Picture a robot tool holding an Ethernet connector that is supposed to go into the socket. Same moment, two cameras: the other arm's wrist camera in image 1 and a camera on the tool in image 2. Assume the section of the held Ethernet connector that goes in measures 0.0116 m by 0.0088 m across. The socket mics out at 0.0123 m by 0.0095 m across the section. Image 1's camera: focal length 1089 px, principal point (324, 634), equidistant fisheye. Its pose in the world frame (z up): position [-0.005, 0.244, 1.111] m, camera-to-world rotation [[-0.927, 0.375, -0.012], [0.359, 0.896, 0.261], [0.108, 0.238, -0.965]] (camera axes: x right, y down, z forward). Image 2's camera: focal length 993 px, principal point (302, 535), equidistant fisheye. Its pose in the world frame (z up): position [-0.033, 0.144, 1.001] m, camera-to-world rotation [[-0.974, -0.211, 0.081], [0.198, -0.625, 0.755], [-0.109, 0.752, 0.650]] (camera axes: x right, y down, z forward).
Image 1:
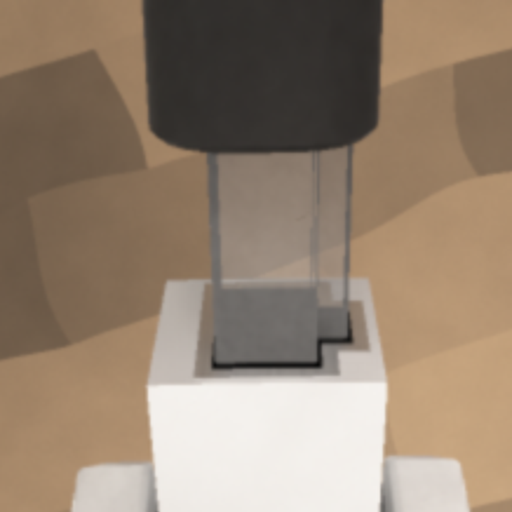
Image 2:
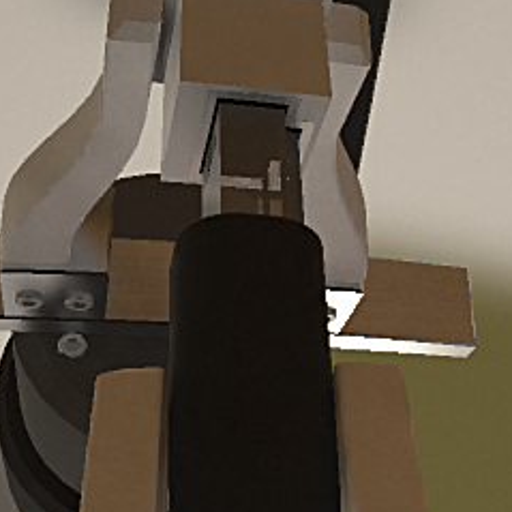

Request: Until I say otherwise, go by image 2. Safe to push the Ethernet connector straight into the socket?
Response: Yes. It's lined up and straight, so push it straight in.
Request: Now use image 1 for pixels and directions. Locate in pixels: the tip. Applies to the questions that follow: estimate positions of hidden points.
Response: (266, 324)
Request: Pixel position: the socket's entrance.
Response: (267, 326)
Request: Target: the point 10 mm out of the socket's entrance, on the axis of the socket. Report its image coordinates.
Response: (265, 193)
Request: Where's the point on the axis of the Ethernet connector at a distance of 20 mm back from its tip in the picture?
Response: (263, 45)
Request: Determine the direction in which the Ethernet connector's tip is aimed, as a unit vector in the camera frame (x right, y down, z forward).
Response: [-0.02, 0.72, 0.69]
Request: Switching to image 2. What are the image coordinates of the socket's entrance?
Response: (242, 140)
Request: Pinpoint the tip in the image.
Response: (241, 141)
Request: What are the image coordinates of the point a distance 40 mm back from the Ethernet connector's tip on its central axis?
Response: (253, 496)
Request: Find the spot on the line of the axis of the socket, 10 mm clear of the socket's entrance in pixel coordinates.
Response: (244, 214)
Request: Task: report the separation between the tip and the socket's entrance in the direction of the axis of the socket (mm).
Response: 0.2 mm
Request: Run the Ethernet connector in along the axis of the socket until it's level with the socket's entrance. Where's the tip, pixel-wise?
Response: (241, 140)
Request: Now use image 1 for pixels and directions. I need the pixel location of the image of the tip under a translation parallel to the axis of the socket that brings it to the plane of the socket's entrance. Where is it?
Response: (266, 326)
